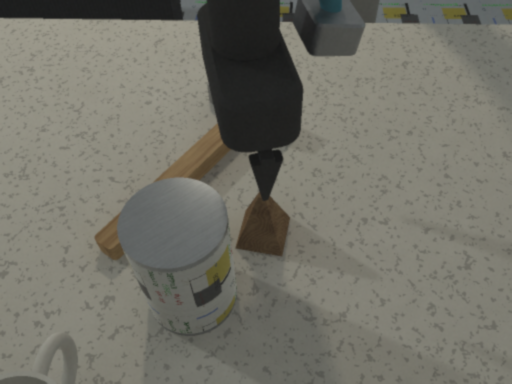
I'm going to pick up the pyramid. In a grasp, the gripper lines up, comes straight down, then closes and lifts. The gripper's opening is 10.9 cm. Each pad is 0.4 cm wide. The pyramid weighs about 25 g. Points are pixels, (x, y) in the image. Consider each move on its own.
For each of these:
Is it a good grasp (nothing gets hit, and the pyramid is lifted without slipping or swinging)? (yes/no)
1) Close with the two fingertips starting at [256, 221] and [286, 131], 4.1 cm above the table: yes
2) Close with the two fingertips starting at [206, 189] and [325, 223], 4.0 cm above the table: yes
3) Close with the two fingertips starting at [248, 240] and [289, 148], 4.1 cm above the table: yes
